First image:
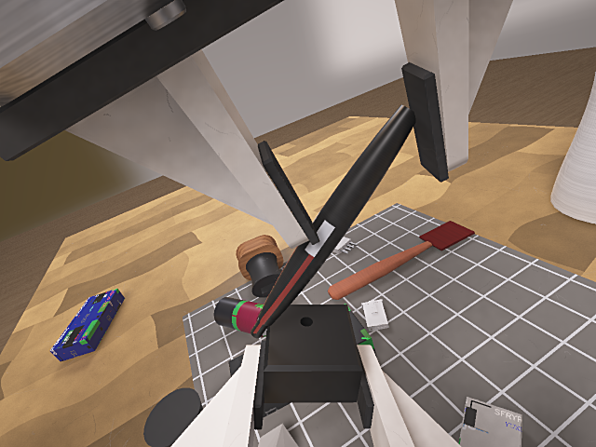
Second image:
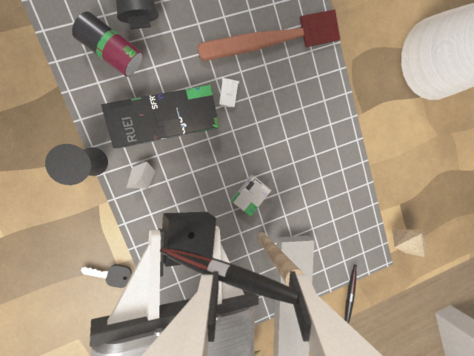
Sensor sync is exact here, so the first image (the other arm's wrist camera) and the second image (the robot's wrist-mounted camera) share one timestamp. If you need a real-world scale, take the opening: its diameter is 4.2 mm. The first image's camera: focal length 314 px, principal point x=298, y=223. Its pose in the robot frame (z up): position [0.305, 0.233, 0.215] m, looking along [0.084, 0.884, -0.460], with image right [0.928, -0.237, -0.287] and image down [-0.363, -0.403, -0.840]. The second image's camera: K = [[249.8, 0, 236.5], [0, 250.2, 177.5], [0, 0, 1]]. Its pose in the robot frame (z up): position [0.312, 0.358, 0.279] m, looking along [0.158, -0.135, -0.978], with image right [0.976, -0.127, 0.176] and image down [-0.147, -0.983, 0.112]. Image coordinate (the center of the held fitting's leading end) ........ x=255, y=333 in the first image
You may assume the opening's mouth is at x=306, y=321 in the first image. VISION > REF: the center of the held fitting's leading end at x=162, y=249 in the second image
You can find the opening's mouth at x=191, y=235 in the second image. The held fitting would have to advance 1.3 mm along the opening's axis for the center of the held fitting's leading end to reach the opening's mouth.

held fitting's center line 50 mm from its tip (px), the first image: x=346, y=202
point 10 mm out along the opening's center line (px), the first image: x=307, y=298
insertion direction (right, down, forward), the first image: [-0.03, 0.87, 0.48]
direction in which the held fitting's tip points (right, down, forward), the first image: [-0.50, 0.79, 0.36]
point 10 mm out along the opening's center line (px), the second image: x=197, y=241
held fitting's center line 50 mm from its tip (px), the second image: x=241, y=278
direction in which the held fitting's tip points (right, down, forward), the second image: [-0.84, -0.09, 0.53]
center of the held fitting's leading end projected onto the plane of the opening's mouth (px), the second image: x=161, y=248
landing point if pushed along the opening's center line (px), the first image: x=255, y=336
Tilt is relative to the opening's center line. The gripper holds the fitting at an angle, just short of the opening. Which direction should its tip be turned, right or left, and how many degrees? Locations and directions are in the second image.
Right, 28.8 degrees
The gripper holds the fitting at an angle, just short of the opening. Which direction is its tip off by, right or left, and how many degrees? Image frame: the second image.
Left, 28.8 degrees
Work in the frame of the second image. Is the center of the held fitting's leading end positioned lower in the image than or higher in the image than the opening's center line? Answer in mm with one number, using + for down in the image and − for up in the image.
+4.4
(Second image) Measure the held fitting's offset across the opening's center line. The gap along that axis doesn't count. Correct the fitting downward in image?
No
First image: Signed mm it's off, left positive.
16.1 mm
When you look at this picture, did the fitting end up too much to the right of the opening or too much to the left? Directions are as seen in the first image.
left
